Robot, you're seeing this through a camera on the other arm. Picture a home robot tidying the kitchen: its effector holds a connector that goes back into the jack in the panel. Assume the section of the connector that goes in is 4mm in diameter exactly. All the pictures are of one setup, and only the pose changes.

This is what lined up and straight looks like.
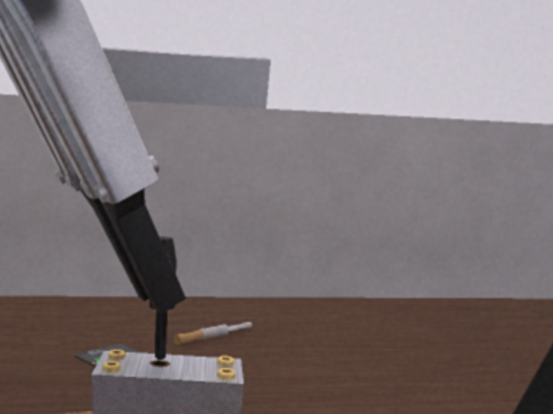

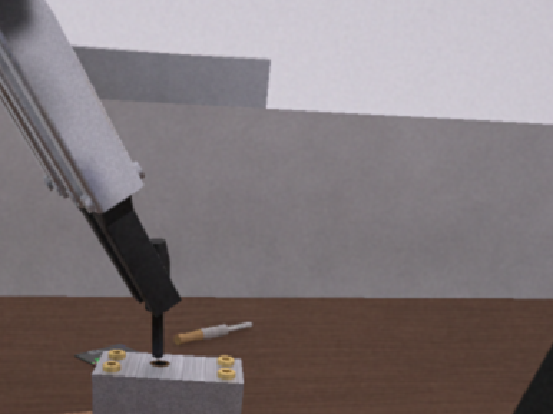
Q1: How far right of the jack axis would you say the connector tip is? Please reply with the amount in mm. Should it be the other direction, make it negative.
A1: -0.7
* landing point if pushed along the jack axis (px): (157, 361)
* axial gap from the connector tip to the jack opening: 1.9 mm

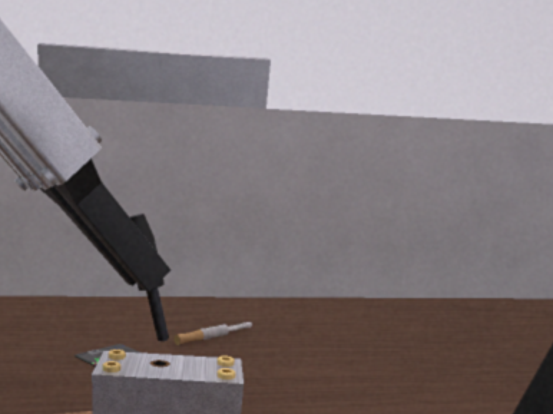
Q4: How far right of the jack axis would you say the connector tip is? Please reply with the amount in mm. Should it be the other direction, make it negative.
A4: +0.9
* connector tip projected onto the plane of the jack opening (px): (162, 369)
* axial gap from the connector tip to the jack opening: 10.2 mm

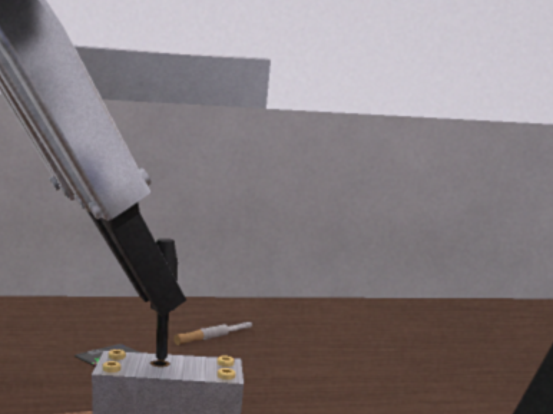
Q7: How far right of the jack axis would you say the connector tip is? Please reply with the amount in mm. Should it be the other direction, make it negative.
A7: +0.4
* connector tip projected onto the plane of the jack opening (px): (161, 362)
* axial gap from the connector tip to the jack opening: 1.1 mm

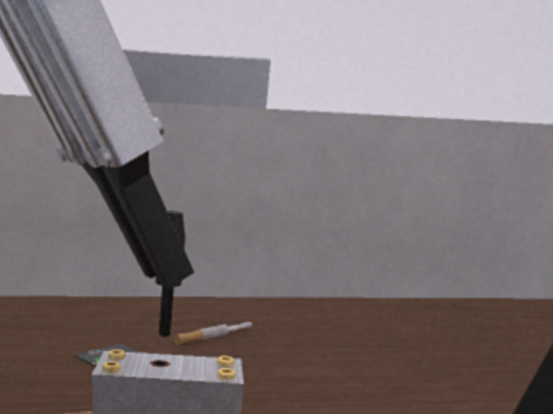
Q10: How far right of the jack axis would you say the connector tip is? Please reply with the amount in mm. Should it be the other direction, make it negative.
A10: +1.1
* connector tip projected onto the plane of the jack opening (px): (163, 364)
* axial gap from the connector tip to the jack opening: 10.2 mm

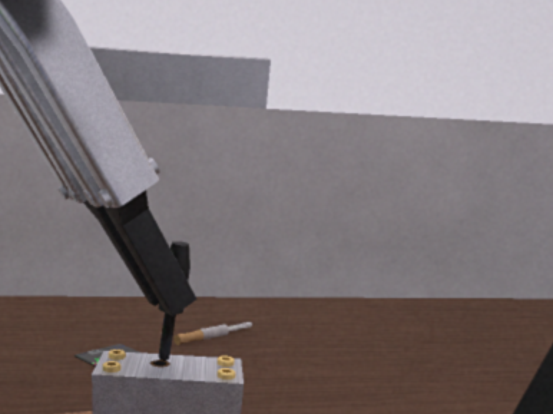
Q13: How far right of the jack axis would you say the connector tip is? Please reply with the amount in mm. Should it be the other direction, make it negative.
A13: +1.2
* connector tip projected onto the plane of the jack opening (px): (163, 360)
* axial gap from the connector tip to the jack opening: 0.6 mm
